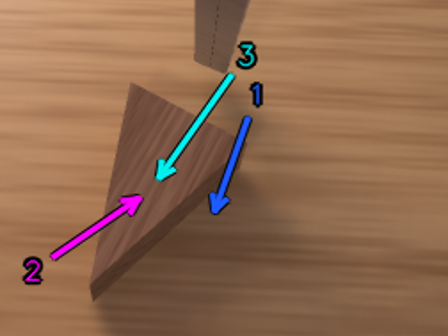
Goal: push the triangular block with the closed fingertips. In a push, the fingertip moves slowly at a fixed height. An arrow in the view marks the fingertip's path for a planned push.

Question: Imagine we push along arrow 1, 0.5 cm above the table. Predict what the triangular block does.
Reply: It slides, and turns clockwise by about 30° (seen from above).
